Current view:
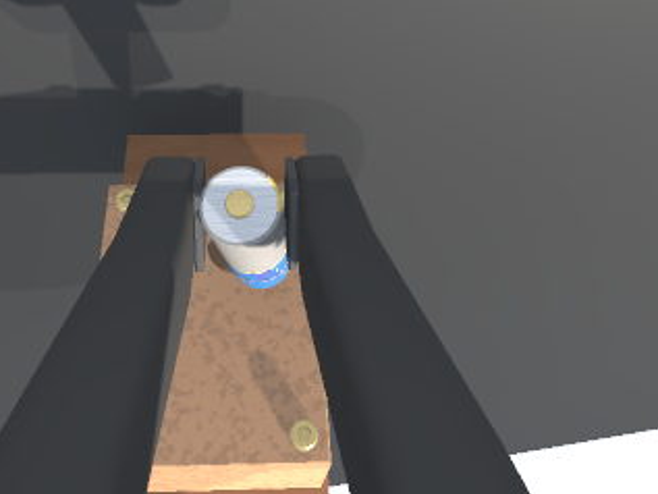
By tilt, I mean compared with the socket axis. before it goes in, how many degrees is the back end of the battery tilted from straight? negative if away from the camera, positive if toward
+15°
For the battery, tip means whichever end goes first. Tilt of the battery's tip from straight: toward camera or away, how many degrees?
Away, 15°
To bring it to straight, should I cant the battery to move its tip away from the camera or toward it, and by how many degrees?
Tip toward the camera, 15°
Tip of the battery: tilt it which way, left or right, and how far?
5° to the left
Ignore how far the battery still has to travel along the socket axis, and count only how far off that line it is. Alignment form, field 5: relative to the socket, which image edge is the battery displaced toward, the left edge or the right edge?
Right edge
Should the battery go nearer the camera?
No
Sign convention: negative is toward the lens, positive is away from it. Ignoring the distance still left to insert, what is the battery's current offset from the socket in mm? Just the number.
-5.9
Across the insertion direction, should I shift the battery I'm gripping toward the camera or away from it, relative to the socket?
I should shift it away from the camera.
